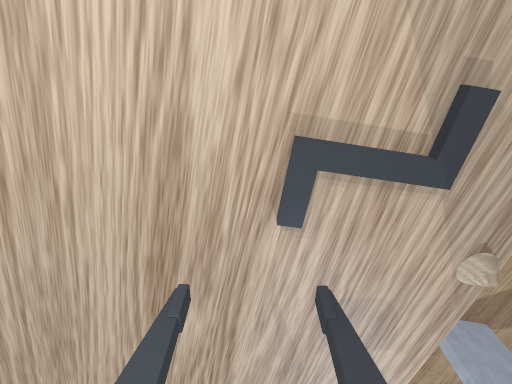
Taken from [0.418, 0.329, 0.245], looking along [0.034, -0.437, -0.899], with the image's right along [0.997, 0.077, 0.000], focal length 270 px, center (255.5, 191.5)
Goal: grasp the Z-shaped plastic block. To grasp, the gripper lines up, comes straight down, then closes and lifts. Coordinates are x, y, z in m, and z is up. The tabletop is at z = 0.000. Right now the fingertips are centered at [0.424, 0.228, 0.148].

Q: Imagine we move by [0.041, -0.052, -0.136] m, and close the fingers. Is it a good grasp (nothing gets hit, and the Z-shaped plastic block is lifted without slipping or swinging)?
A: No.

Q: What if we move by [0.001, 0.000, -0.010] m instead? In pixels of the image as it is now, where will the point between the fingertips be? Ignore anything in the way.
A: [254, 278]

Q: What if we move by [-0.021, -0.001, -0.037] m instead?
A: [219, 244]
